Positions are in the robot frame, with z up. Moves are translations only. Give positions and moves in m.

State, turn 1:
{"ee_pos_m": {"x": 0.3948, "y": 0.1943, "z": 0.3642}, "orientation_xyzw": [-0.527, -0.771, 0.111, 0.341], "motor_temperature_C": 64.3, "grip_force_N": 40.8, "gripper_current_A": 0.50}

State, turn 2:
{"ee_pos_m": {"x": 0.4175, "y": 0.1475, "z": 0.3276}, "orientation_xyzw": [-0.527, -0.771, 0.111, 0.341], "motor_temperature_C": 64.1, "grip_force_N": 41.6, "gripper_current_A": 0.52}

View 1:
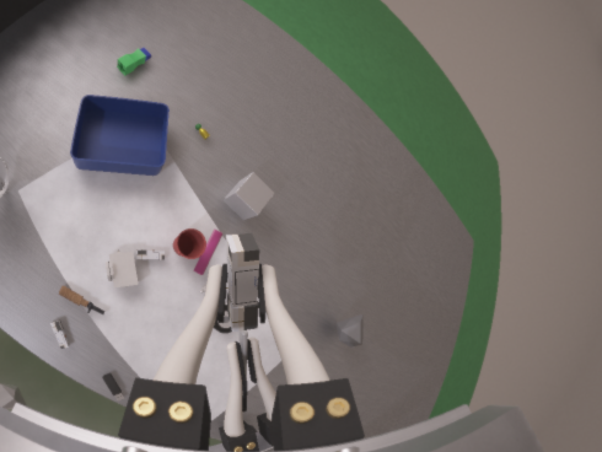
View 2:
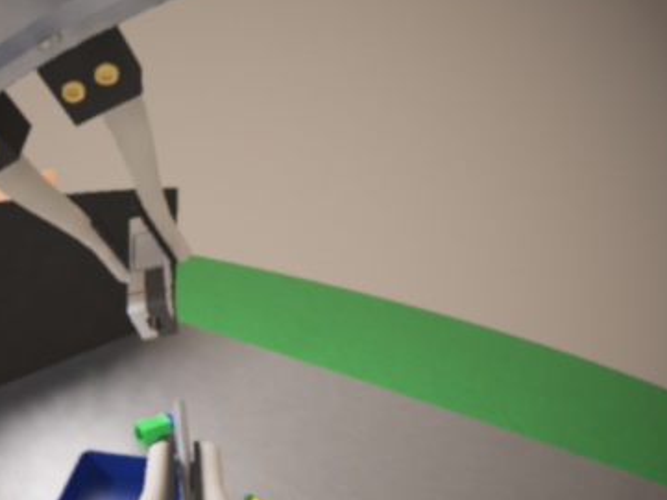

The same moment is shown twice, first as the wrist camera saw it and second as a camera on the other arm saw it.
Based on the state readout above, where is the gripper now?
{"x": 0.4175, "y": 0.1475, "z": 0.3276}
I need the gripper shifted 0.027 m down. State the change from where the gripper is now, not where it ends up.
{"x": 0.0000, "y": 0.0000, "z": -0.0270}
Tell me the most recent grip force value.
41.6 N
